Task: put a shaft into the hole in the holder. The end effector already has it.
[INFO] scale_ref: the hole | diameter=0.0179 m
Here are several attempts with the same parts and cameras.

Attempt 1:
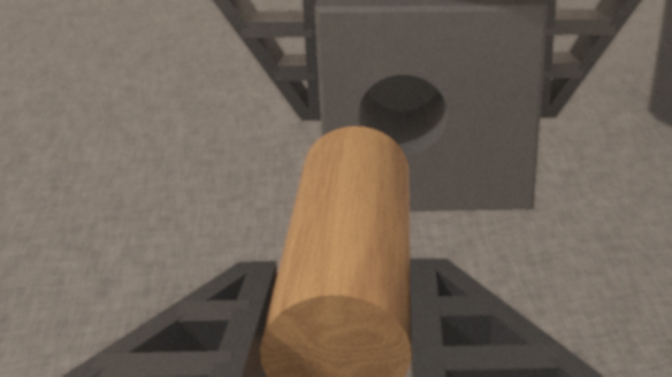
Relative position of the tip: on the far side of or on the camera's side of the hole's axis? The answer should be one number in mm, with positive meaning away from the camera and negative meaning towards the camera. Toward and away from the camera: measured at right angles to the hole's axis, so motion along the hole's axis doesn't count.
-2.4
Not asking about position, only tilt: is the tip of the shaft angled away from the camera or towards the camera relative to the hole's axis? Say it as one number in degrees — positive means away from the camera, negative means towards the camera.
0
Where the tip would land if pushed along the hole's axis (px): (363, 103)

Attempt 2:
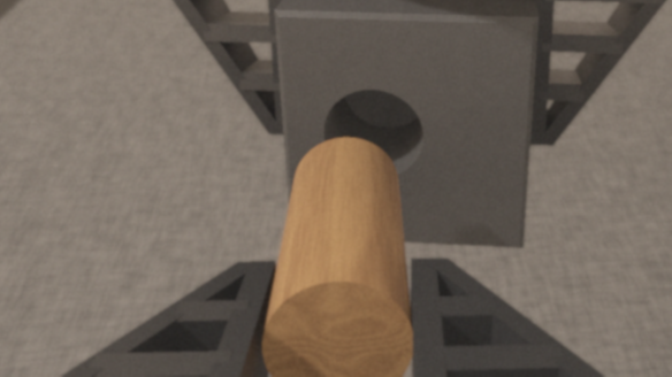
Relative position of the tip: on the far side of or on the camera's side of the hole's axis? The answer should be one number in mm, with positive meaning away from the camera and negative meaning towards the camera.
4.4
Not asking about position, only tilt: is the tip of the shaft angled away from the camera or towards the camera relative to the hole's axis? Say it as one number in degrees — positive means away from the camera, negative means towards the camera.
7
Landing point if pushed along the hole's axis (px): (356, 152)

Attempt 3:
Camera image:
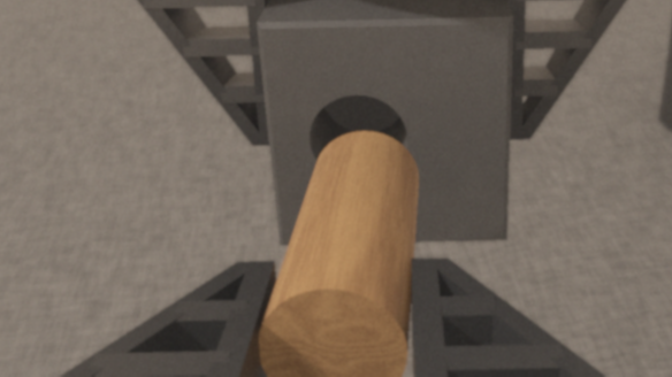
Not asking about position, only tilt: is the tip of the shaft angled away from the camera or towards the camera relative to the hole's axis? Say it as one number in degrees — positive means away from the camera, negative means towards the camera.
1
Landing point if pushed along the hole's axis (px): (370, 139)

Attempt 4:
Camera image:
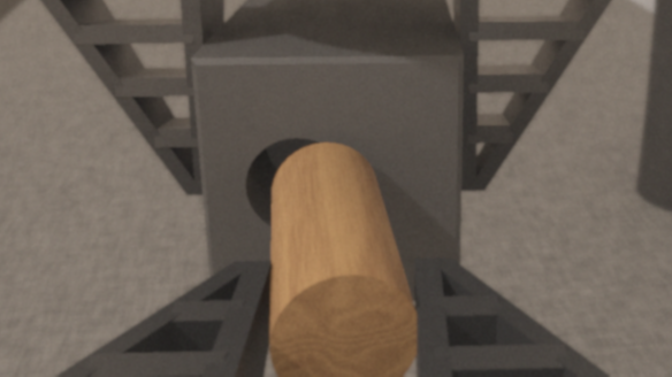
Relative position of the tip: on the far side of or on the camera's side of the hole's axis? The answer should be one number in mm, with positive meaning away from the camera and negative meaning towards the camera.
-1.7
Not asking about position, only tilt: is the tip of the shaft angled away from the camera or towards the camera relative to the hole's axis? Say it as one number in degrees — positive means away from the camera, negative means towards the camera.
3
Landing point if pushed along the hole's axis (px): (326, 184)

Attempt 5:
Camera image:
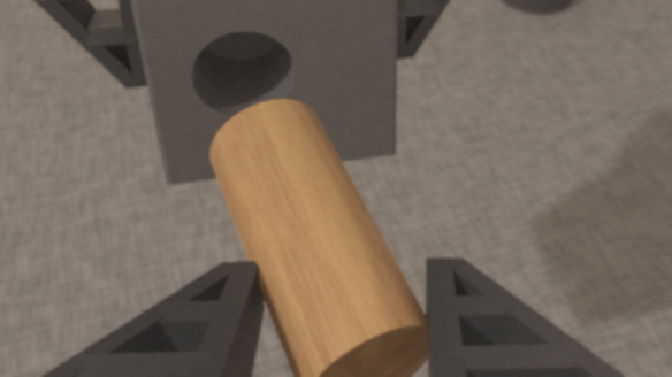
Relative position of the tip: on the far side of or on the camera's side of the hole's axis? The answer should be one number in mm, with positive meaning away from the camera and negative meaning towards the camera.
-0.5
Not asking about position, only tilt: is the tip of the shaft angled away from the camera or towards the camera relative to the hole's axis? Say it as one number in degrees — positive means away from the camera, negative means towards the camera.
-11
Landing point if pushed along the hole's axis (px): (258, 71)

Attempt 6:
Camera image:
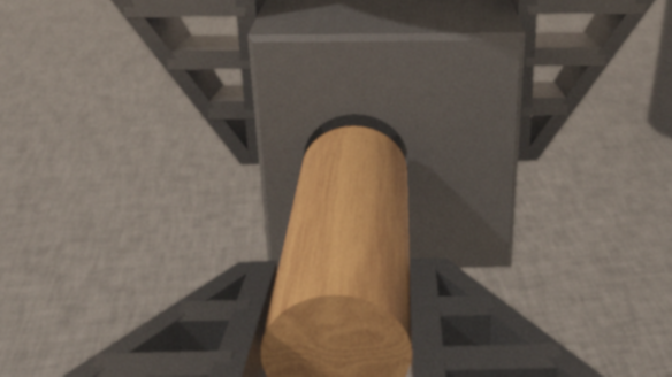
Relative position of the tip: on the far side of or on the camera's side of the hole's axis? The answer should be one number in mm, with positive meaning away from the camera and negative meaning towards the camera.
0.2
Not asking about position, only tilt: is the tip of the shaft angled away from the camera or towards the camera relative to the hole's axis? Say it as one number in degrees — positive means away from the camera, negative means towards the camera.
0
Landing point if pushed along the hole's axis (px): (355, 161)

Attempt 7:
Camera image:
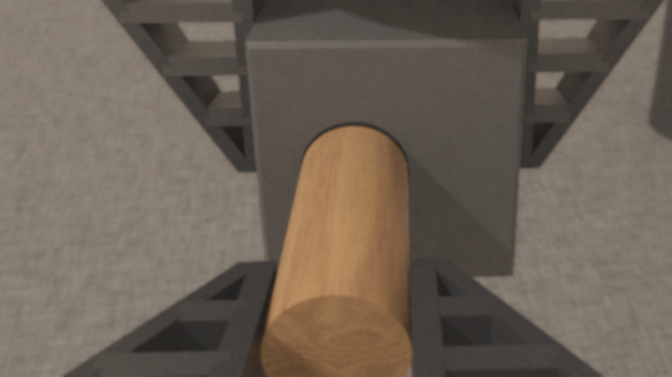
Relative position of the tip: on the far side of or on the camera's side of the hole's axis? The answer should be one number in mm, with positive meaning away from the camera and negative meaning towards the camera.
0.0
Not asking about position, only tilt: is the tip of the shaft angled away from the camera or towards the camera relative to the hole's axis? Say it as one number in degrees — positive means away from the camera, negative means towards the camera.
0
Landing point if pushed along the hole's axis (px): (355, 169)

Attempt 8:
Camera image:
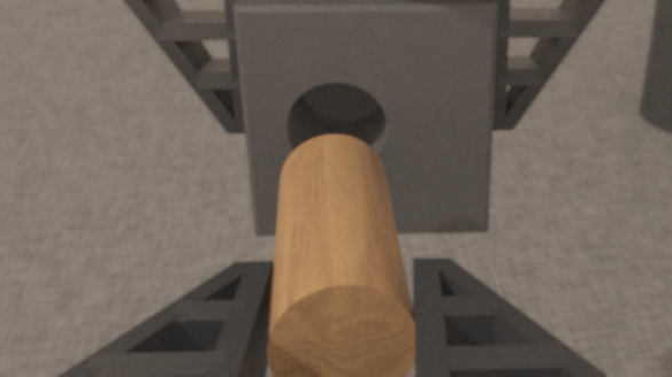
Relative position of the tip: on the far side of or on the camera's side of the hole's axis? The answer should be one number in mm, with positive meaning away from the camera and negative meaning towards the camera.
4.1
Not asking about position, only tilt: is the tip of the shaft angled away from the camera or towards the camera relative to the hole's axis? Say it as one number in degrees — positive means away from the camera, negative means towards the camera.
4
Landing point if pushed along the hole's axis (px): (338, 148)
